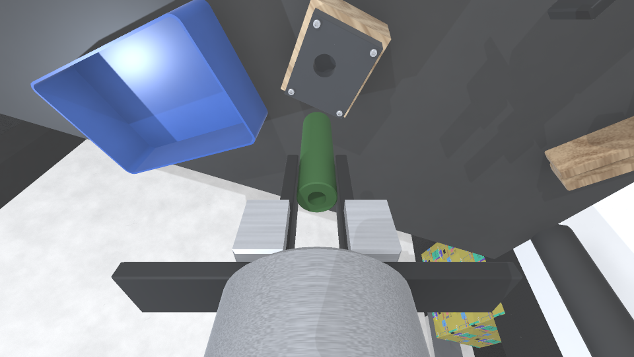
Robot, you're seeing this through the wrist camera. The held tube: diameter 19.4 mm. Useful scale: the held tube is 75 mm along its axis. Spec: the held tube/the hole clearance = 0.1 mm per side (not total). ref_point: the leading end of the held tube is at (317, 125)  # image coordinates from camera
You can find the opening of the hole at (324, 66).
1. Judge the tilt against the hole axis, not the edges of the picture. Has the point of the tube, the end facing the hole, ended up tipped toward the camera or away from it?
Away from it
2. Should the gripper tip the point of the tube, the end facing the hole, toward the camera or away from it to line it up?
Toward the camera
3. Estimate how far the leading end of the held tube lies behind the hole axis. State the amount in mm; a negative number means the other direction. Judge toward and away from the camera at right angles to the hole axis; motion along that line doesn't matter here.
12.2
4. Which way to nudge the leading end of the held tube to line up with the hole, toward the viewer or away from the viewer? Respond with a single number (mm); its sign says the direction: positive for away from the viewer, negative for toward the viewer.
-12.2
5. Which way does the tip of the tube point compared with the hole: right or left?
Left
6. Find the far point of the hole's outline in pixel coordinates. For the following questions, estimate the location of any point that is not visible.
(322, 77)
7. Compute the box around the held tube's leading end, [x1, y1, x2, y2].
[303, 111, 330, 137]
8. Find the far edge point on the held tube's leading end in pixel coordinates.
(314, 137)
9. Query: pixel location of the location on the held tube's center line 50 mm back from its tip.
(317, 167)
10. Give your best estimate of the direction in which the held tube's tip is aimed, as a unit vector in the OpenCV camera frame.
[0.00, -0.62, 0.78]
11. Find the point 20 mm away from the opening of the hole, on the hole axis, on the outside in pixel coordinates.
(322, 76)
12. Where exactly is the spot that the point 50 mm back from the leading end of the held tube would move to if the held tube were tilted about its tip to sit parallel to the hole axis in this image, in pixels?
(306, 174)
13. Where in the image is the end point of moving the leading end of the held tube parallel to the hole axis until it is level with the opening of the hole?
(326, 80)
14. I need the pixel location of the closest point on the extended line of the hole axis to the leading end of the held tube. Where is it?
(314, 108)
